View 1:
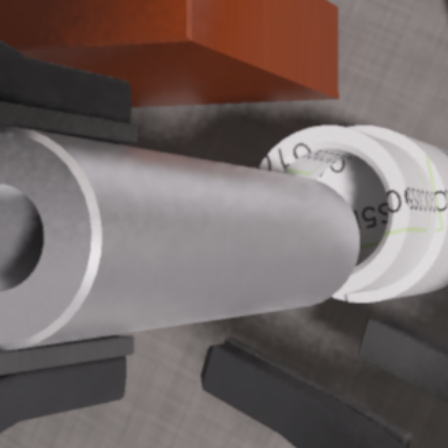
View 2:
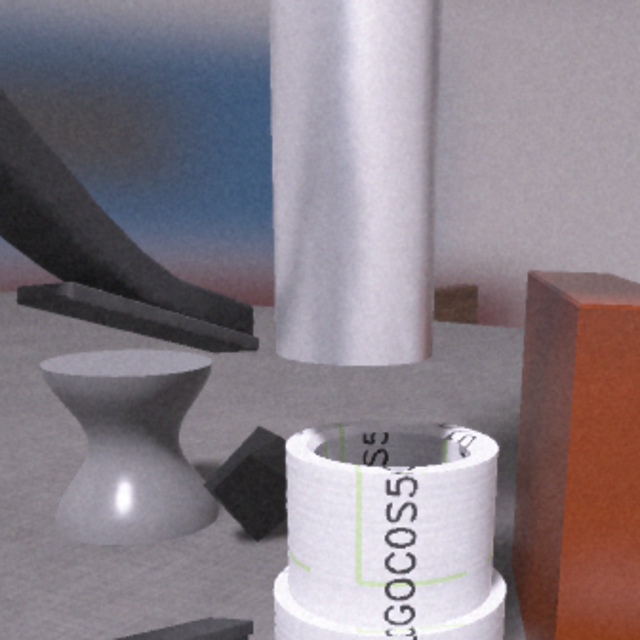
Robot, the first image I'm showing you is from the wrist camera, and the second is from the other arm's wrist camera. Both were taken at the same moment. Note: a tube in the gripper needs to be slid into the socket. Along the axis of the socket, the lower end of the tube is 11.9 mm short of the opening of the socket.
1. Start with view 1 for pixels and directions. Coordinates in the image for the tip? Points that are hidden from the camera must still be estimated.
(297, 241)
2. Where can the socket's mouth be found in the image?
(326, 210)
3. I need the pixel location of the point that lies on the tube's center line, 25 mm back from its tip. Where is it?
(234, 241)
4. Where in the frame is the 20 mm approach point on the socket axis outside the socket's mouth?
(284, 206)
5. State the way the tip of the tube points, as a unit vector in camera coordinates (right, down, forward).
[0.24, 0.04, 0.97]
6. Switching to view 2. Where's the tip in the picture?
(355, 352)
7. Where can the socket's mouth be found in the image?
(393, 443)
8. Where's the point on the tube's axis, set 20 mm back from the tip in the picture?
(355, 193)
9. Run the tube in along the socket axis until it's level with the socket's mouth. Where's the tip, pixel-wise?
(355, 440)
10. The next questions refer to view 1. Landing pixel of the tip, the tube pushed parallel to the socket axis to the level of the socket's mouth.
(321, 242)
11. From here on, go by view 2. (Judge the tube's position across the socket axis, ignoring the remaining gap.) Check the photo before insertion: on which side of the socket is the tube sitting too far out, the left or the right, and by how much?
The left, 5.1 mm
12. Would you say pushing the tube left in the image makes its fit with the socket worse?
Yes
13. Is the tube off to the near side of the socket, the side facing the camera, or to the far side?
far
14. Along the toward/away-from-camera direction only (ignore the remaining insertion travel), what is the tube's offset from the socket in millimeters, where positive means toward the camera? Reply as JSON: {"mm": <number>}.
{"mm": -1.3}
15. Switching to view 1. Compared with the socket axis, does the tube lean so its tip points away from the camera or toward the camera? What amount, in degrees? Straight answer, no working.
0°
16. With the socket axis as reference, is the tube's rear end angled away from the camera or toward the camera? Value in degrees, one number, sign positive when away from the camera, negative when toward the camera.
0
